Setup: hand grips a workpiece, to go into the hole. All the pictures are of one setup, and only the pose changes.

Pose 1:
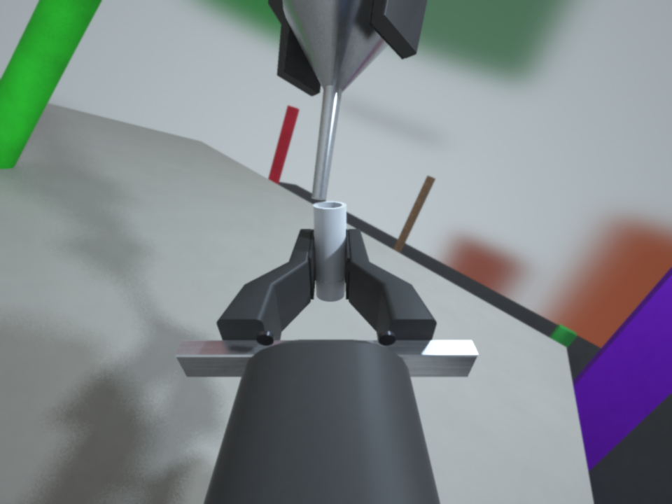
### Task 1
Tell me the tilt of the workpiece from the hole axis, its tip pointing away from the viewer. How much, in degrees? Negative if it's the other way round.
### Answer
-20

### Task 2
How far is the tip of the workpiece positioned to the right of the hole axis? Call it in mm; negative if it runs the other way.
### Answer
-4.8

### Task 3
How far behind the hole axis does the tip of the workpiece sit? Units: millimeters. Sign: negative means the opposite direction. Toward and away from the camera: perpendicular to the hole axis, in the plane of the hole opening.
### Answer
5.5

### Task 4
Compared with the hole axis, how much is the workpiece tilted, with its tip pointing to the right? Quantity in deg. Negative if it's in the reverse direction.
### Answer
-8

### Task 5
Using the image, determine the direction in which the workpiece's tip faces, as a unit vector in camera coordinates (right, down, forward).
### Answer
[-0.13, 0.99, 0.05]

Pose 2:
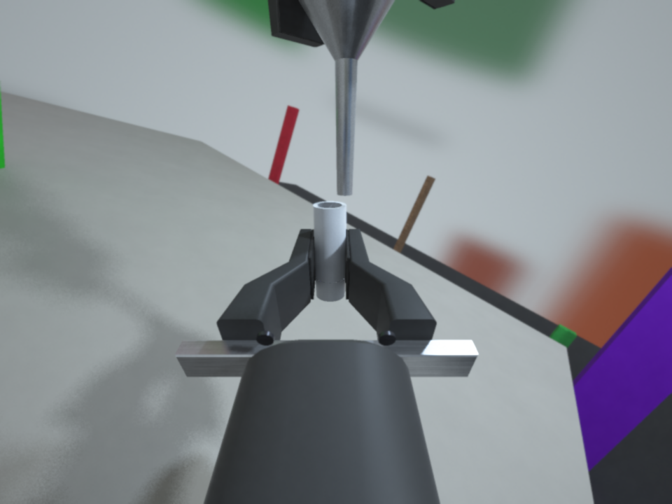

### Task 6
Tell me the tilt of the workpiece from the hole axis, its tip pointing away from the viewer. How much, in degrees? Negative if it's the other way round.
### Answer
0

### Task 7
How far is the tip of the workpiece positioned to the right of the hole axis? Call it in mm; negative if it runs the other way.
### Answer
6.5

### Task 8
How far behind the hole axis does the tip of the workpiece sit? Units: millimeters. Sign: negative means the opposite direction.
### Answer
-0.2

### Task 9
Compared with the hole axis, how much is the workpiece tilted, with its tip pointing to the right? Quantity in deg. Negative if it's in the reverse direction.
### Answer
0

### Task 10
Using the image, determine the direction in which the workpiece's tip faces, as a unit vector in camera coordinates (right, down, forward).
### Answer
[0.00, 0.92, 0.39]

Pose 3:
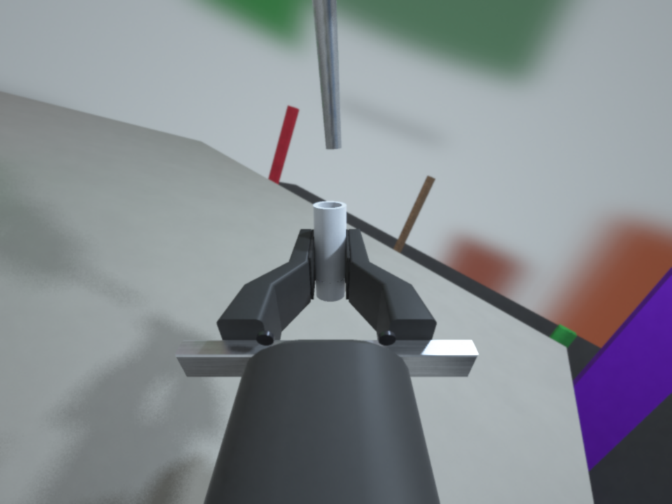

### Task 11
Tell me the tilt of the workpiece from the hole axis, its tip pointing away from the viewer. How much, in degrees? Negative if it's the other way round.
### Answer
4

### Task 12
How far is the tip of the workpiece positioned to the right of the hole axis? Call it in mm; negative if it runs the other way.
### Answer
1.9

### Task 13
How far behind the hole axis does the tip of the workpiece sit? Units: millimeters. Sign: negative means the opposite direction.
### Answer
4.5

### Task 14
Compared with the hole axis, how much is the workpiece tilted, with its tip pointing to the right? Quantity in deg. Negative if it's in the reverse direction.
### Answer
4

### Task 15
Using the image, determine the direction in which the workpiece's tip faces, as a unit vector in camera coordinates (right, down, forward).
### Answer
[0.06, 0.89, 0.45]
